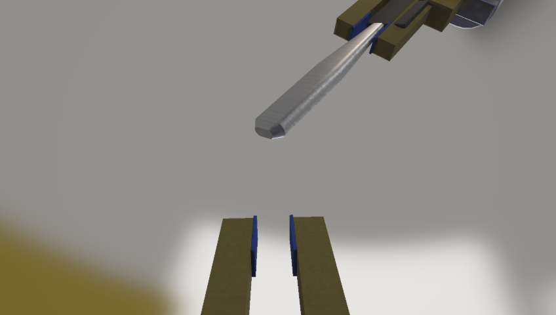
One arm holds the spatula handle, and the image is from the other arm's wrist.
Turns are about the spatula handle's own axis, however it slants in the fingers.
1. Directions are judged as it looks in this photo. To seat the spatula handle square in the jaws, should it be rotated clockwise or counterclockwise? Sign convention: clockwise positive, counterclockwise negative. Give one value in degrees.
24
